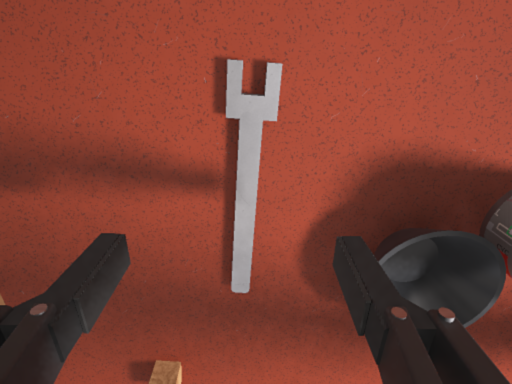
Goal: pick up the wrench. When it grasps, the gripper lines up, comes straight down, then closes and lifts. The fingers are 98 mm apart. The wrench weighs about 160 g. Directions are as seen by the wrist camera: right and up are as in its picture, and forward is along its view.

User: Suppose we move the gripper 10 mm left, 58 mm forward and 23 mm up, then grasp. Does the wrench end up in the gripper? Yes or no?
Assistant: Yes
